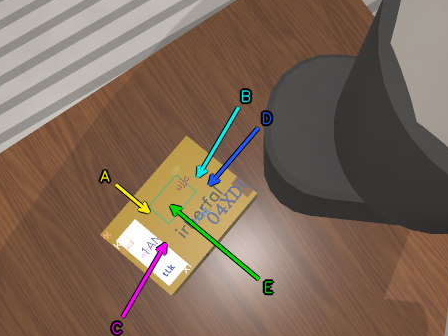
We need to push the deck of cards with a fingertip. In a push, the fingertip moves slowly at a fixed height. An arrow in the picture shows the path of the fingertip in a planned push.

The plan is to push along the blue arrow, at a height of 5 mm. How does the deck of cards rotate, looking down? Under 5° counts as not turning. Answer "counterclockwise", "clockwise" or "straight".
straight
